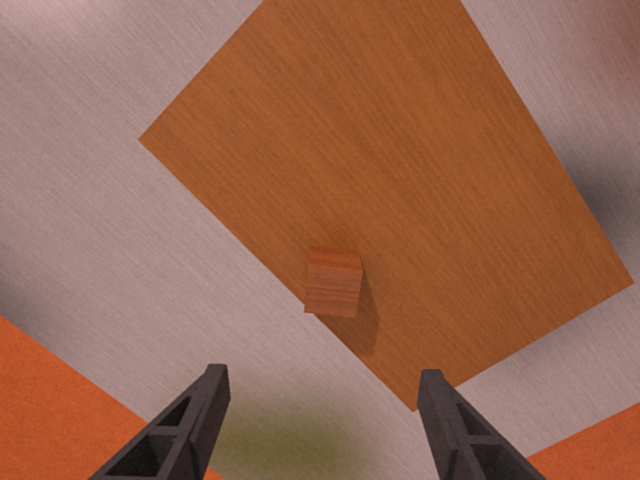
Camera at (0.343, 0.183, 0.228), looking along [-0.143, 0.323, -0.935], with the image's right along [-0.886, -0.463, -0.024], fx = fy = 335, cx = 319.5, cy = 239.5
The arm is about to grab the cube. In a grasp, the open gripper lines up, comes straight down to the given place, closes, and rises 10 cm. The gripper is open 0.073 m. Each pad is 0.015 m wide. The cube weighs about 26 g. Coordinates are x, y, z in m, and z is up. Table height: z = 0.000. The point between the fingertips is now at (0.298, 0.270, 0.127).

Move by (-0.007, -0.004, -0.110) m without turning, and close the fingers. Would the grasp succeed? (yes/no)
yes

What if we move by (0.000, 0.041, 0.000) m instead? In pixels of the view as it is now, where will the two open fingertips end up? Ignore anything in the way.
(193, 447) and (364, 452)

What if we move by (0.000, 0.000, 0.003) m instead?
(227, 386) and (420, 391)
